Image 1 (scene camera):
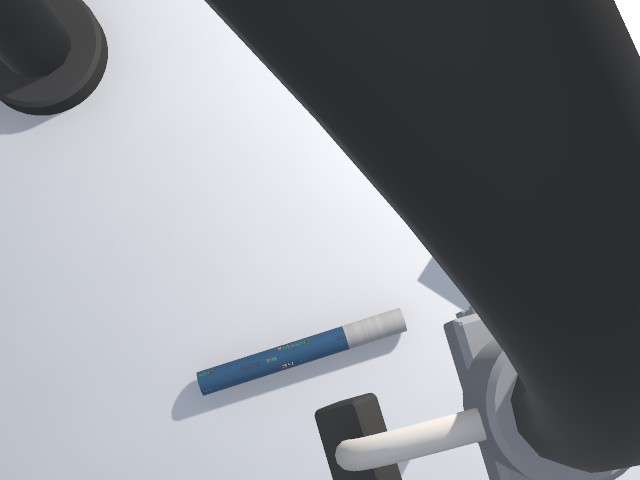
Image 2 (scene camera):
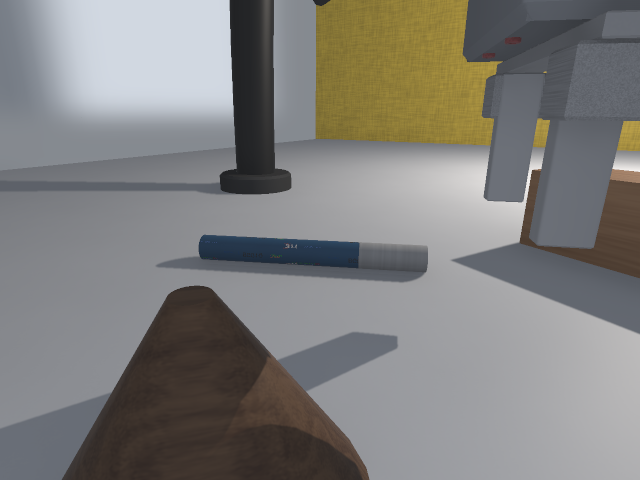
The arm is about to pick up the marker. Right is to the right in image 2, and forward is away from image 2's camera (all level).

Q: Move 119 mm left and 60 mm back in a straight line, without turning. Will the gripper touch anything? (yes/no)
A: yes
